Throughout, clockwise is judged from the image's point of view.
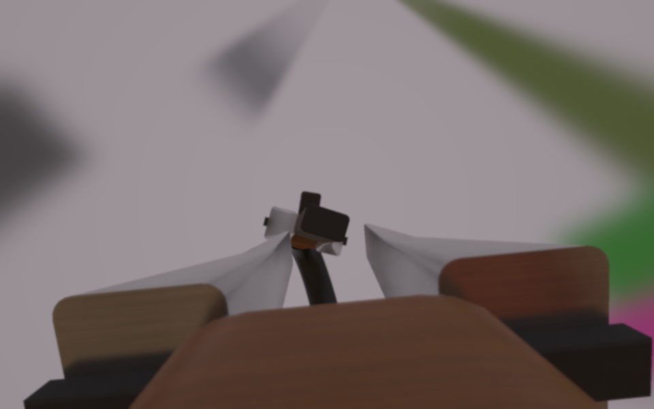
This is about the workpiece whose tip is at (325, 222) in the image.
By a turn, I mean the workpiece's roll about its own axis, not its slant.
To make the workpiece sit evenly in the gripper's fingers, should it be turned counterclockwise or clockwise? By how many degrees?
counterclockwise, 3 degrees
